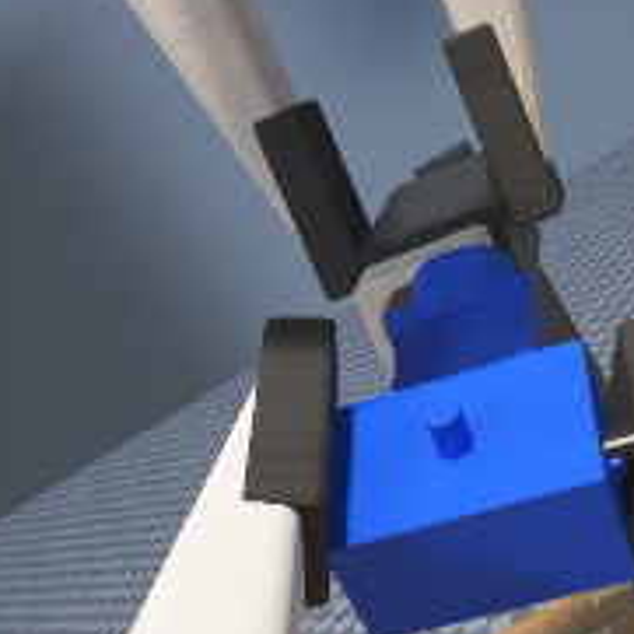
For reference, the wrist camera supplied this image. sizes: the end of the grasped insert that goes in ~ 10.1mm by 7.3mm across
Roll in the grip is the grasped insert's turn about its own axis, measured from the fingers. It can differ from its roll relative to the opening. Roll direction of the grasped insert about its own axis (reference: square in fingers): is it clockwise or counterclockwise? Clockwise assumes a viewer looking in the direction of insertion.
Counterclockwise
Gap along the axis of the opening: 5.9 mm

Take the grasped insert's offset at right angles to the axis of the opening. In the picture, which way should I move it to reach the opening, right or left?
left

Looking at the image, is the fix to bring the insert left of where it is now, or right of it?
The fix is to bring it left.

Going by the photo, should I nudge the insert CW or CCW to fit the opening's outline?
Nudge it 4° CCW.

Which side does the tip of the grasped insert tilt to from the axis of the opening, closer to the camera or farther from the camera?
Closer

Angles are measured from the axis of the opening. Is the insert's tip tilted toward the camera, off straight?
Yes.

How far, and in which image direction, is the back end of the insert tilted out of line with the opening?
10° to the right

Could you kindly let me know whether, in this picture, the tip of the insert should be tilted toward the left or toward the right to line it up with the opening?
The tip should be tilted toward the right.
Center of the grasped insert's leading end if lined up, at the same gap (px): (431, 335)
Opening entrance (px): (436, 317)
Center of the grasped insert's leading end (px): (464, 278)
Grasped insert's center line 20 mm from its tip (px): (473, 412)
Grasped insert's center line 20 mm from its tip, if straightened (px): (448, 346)

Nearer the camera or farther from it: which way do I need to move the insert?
Farther from it.

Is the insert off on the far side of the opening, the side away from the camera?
No
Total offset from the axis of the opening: 6.6 mm
